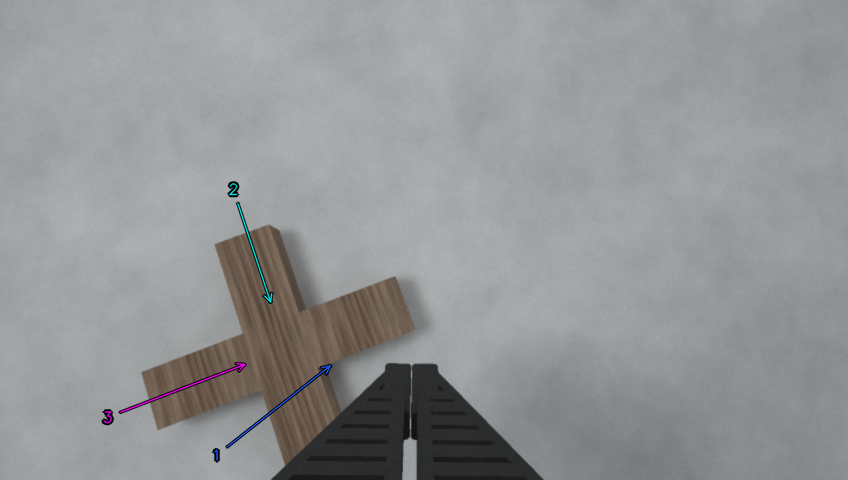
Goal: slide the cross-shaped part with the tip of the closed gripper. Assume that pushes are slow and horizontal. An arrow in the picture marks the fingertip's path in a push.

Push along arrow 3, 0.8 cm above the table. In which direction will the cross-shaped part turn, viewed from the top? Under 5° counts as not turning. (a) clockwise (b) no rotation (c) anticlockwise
b
